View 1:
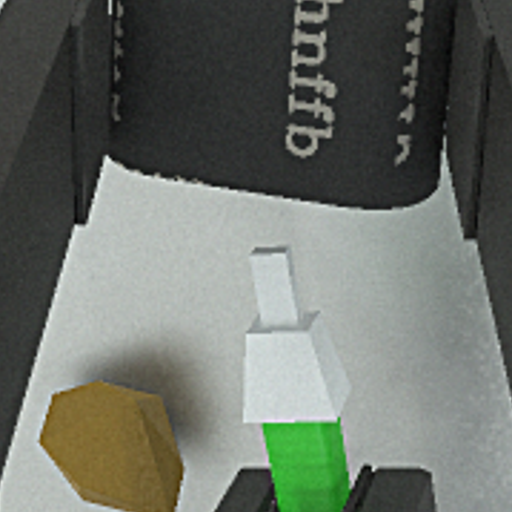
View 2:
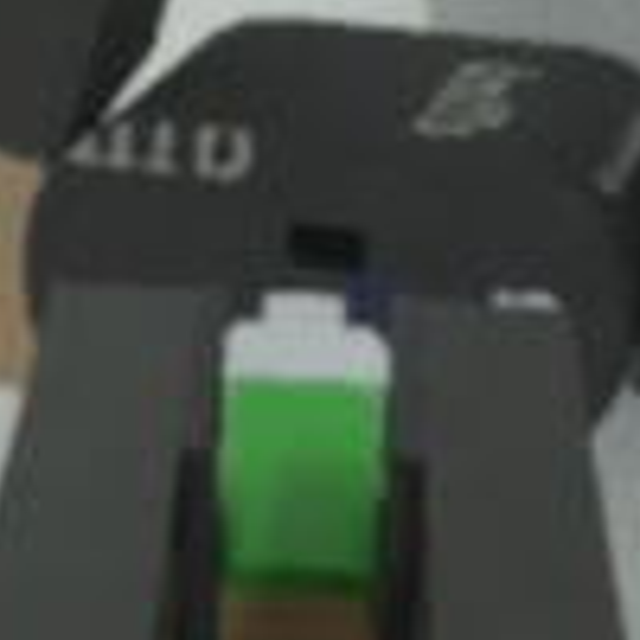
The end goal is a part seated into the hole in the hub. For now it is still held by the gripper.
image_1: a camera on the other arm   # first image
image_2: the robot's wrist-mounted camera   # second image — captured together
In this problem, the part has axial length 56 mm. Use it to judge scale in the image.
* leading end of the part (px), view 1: [269, 250]
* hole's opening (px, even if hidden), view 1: [264, 177]
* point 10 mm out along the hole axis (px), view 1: [258, 268]
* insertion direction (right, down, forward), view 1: [0.06, -0.97, -0.23]
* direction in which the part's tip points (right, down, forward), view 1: [-0.18, -0.96, -0.21]
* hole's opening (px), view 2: [325, 248]
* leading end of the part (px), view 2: [303, 312]
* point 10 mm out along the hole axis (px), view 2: [281, 301]
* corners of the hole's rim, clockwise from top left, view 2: [287, 221], [366, 231], [363, 276], [284, 266]
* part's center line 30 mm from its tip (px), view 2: [296, 557]
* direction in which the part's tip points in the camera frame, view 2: [0.07, -0.41, 0.91]
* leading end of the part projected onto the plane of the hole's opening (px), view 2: [339, 268]
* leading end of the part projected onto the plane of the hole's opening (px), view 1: [275, 175]

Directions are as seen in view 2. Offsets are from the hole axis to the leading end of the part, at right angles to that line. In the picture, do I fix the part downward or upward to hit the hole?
Fix it upward in the picture.

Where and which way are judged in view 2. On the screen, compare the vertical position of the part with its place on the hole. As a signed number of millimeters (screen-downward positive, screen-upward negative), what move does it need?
-1.1 mm

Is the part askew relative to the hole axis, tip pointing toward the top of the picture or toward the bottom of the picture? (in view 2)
up

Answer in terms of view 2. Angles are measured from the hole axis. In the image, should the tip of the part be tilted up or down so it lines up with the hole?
down

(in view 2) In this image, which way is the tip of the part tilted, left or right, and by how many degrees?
Left, 13 degrees

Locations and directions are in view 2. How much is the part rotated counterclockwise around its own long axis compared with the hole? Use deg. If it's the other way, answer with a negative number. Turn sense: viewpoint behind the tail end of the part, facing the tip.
0
